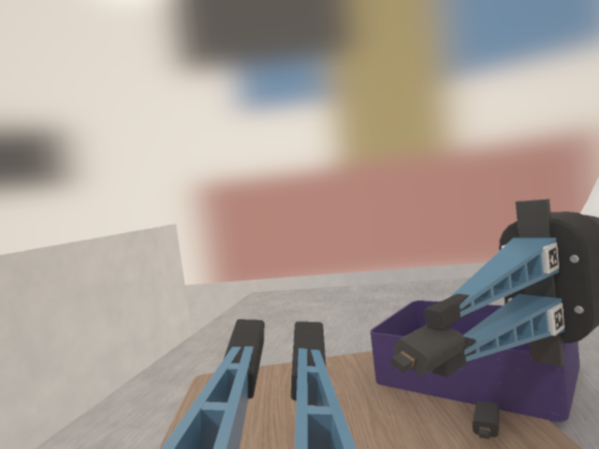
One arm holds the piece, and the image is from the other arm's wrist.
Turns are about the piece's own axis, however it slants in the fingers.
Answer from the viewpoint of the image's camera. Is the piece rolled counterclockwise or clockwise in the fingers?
clockwise
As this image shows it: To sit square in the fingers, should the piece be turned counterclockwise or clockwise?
counterclockwise
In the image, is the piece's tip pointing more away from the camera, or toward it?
toward
